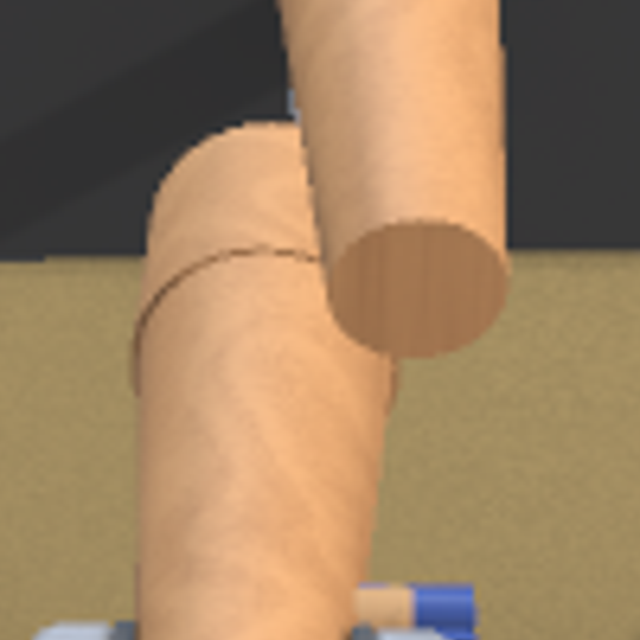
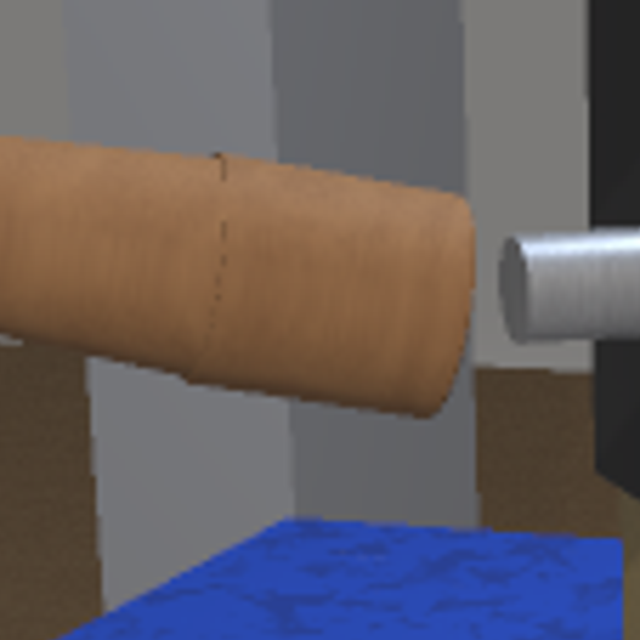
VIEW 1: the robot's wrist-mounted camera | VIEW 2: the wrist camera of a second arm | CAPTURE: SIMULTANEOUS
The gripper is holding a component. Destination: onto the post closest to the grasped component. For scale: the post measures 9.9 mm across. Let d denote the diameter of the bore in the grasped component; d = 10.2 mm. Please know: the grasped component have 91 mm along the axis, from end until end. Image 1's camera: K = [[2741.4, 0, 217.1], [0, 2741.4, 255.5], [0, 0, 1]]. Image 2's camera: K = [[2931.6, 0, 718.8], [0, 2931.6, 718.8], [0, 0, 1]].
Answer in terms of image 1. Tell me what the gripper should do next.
Tilt the component's back end 2° to the right and 12° further from the camera, pivoting on its leading end. Shift the component 7 mm to the right and 2 mm nearer to the camera. Then push it straight on.

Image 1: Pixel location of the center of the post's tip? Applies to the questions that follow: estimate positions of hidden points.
[353, 175]

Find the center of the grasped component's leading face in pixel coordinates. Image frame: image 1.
[274, 233]

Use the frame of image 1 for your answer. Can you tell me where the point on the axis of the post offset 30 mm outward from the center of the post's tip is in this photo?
[370, 414]

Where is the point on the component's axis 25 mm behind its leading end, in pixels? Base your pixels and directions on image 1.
[264, 381]

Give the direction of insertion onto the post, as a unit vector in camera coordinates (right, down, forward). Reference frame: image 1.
[-0.01, -0.64, 0.77]

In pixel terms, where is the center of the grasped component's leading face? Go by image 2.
[444, 307]

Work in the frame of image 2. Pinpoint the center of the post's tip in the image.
[514, 290]

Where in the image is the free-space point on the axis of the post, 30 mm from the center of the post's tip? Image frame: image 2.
[189, 310]

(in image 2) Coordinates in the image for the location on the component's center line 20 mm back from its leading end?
[232, 273]

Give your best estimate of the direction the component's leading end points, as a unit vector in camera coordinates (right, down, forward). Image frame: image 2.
[0.93, 0.11, 0.35]

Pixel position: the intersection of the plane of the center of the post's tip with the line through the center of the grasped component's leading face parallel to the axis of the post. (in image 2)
[493, 304]

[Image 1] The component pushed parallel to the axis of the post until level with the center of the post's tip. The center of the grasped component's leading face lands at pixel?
[272, 198]

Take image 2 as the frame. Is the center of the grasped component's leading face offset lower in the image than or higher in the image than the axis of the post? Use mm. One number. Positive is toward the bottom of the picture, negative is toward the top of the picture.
1

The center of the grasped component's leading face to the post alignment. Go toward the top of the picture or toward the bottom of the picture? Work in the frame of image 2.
Up
